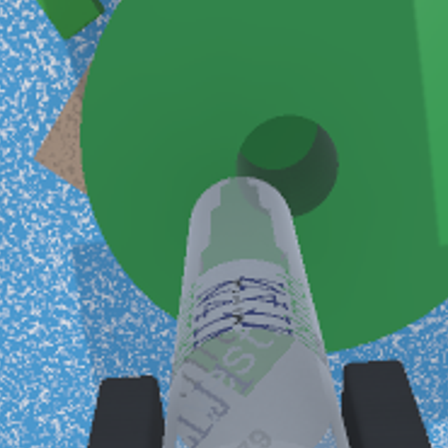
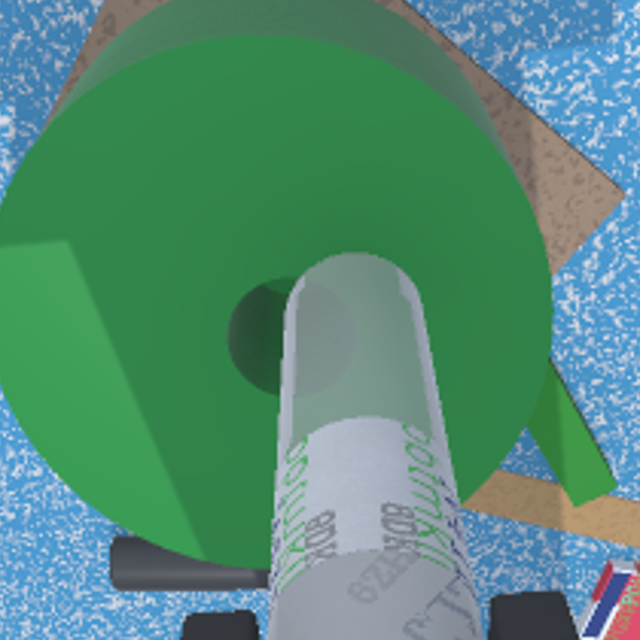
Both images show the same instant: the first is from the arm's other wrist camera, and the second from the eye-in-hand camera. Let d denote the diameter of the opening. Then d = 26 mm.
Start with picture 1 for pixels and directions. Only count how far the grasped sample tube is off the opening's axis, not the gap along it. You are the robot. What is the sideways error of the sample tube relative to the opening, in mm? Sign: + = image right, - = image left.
-14 mm
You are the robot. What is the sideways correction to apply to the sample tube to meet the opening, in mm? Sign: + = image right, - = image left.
+14 mm
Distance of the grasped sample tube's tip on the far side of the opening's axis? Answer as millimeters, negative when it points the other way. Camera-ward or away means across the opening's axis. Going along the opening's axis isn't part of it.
+8
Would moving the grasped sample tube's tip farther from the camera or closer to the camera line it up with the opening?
closer
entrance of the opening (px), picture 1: (286, 168)
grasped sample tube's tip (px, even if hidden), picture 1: (240, 226)
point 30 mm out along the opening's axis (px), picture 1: (296, 202)
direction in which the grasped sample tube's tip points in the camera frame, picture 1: [0.03, -0.50, 0.87]
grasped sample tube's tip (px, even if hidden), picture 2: (353, 318)
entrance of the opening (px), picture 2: (291, 340)
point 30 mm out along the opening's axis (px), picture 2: (288, 417)
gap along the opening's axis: 13 mm
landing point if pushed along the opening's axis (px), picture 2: (351, 287)
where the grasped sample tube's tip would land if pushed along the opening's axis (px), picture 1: (239, 210)
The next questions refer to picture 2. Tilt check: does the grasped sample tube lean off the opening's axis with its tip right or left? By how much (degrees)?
0°
